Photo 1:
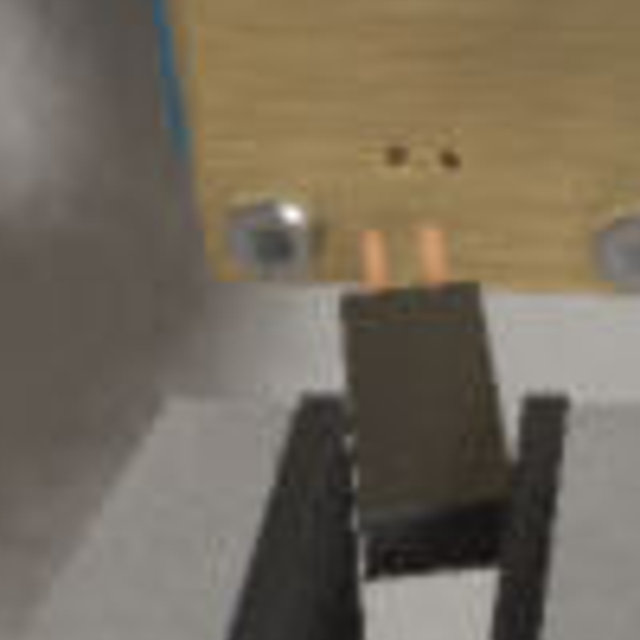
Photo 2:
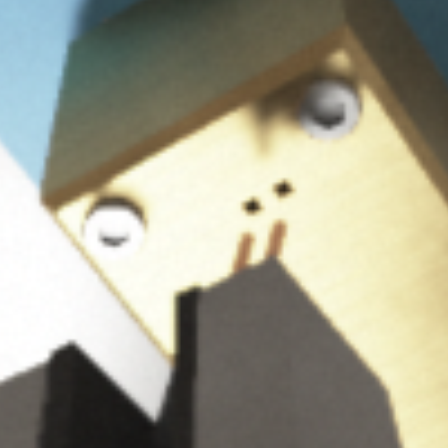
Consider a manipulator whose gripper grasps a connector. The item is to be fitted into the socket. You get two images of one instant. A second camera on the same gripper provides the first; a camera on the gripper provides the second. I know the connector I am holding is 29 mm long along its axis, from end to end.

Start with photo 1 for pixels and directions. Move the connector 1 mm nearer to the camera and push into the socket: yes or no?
No. Swing the connector's rear end 13° to the left and 7° further from the camera, pivoting on its tip. Then make that move, and slide it straight in.
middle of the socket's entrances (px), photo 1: [420, 160]
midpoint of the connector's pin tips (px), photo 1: [401, 237]
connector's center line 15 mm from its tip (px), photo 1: [419, 383]
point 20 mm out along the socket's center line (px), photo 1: [355, 357]
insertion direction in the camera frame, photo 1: [0.10, -0.64, 0.77]
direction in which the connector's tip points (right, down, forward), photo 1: [-0.16, -0.60, 0.79]
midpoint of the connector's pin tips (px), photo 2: [264, 229]
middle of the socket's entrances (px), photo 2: [267, 198]
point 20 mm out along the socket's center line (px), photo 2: [274, 316]
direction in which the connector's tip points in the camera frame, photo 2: [0.21, -0.53, 0.82]
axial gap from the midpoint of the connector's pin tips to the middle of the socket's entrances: 7 mm
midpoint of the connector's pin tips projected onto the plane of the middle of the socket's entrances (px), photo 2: [262, 191]
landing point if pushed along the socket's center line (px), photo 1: [422, 173]

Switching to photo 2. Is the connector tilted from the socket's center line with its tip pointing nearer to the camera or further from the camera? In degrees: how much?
Unclear from this view: probably between 19° nearer and 13° further. A closer look or another angle would help.

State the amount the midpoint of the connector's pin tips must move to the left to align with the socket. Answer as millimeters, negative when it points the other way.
0
